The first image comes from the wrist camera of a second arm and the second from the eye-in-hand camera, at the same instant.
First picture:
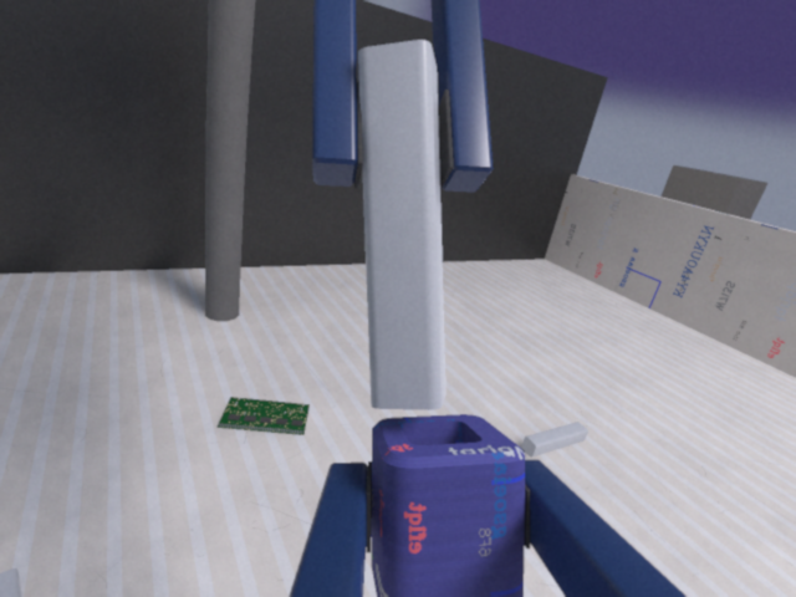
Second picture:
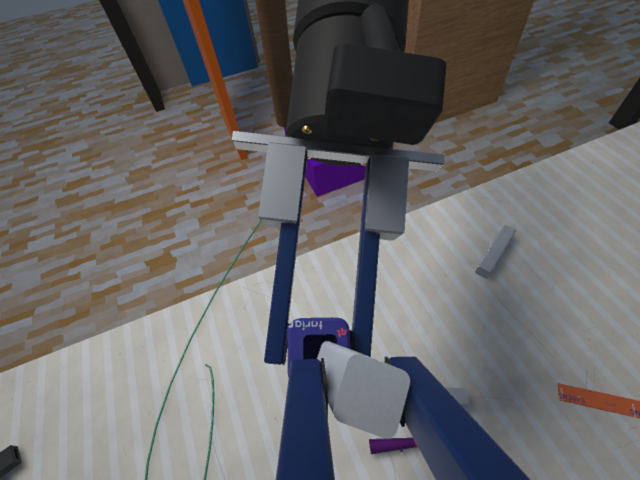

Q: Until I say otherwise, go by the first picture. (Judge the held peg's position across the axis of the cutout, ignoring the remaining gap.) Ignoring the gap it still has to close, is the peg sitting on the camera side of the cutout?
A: No
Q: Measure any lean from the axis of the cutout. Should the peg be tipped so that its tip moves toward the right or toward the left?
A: Its tip should move toward the left.
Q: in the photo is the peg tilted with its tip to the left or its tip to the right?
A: right
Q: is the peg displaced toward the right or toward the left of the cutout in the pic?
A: toward the left
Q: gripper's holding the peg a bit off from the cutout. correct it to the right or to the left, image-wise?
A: to the right
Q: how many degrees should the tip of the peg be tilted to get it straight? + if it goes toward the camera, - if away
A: +2°
